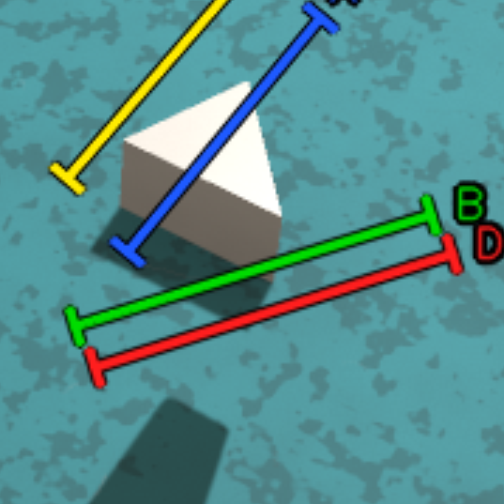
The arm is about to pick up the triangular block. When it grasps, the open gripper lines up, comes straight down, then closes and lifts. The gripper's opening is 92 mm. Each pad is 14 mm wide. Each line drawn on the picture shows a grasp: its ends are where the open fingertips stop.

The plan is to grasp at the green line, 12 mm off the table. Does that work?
Yes.
